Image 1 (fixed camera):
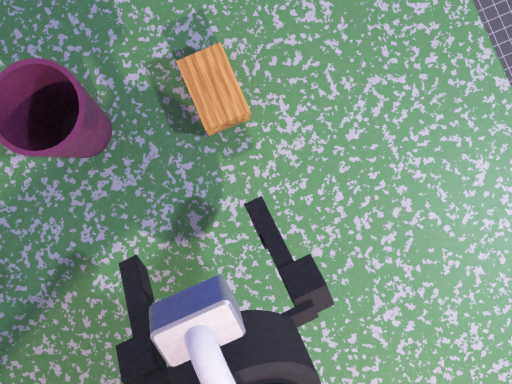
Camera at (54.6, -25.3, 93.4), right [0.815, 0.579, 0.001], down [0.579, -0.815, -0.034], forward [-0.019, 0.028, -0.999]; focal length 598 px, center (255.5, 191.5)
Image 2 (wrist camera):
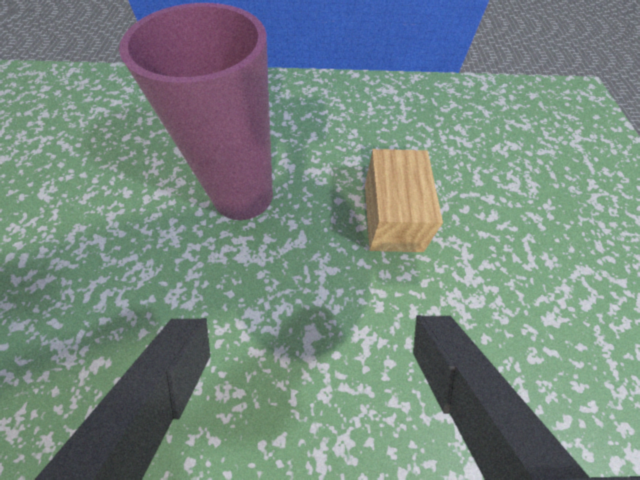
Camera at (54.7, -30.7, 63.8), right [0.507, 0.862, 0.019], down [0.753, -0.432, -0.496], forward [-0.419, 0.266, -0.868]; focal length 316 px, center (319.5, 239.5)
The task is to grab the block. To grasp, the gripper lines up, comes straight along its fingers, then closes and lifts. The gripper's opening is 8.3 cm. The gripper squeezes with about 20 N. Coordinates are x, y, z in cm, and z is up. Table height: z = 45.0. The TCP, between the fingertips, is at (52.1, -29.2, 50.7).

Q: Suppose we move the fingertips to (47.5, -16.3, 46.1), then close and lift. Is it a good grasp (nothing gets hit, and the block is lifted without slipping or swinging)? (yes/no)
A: no

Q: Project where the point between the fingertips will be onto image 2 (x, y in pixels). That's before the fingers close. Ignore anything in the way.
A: (440, 198)

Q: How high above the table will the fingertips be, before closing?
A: 1.1 cm
